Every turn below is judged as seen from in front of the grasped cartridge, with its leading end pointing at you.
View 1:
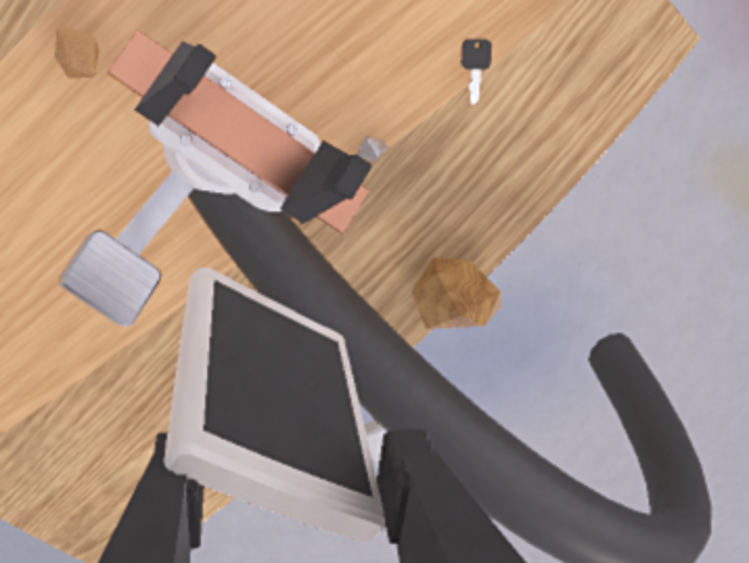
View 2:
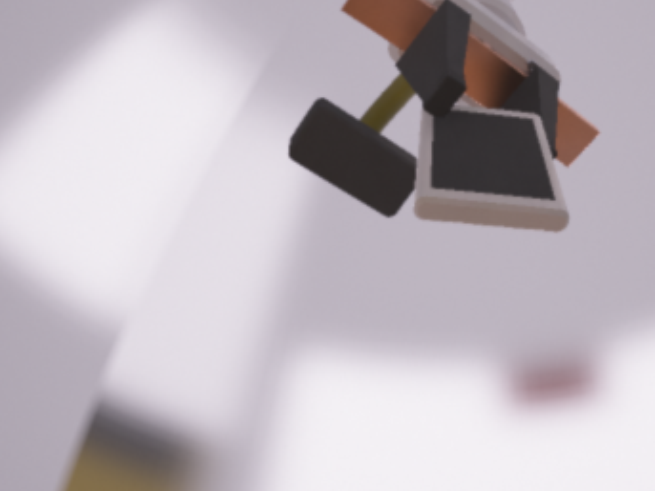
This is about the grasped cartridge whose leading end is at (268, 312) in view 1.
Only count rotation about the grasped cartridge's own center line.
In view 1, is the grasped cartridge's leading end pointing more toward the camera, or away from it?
Away
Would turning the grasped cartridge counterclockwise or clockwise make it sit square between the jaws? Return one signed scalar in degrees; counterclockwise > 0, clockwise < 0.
-31
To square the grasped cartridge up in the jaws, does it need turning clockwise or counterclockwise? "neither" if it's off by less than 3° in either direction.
Clockwise
